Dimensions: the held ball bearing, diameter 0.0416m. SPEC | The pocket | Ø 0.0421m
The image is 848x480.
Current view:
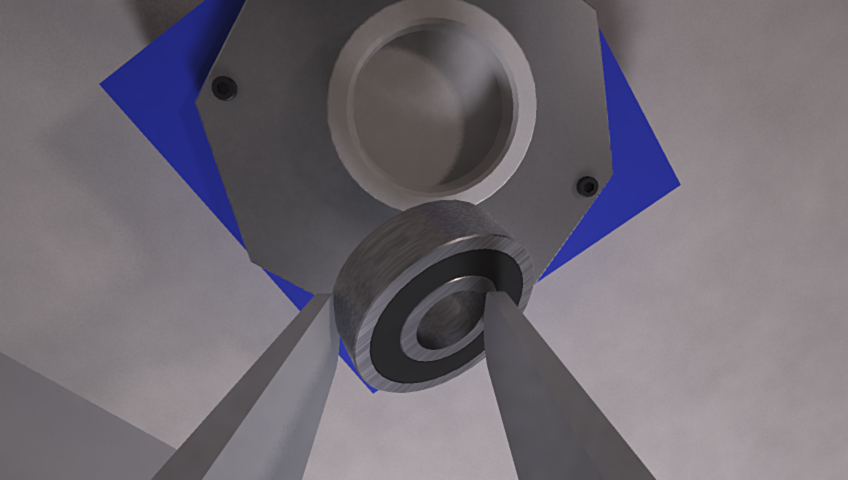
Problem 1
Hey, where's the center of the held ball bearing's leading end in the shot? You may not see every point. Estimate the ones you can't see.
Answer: (422, 282)
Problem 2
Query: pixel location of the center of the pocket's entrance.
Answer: (434, 112)
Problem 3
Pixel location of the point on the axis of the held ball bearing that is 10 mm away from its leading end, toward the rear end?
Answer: (444, 312)
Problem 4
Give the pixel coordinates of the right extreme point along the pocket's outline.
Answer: (514, 112)
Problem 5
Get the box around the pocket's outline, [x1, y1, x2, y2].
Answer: [350, 22, 514, 193]
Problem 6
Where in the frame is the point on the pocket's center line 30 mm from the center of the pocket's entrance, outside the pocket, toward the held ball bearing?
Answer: (452, 114)
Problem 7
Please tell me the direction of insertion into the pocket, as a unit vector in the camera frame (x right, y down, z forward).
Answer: [-0.10, -0.27, 0.96]
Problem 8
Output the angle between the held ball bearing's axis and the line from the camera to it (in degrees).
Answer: 50.4 degrees
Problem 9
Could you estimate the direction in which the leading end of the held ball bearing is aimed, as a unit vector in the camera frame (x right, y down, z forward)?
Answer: [-0.47, -0.56, 0.69]
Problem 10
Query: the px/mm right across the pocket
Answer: 3.9
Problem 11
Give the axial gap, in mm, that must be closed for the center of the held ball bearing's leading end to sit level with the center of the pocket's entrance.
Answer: Unclear when looking along the axis: about 18 to 32 mm. A look from the side would help.
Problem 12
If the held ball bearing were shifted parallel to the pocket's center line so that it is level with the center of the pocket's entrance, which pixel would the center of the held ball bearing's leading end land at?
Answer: (412, 246)
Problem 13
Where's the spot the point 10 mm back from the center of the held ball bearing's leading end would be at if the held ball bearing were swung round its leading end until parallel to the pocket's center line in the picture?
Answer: (426, 300)
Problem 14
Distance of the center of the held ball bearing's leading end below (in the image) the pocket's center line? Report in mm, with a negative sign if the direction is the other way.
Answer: 35.7
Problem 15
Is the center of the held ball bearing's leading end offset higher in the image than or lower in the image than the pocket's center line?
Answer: lower
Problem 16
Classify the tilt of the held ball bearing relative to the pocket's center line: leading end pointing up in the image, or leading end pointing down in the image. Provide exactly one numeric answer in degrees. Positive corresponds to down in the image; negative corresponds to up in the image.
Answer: -20.1
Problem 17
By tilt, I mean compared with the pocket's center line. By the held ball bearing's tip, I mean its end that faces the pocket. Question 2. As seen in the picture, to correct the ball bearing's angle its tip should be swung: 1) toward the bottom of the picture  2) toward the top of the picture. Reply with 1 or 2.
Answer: 1
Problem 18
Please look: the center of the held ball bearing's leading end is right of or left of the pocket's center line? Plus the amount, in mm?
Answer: left, 5.7 mm
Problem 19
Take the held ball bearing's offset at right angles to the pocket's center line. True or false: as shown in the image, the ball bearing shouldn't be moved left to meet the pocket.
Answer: True
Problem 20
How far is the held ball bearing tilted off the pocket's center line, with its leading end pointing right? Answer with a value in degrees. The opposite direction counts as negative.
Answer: -22.6
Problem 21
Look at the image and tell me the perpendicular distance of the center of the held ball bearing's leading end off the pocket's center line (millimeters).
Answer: 36.1 mm
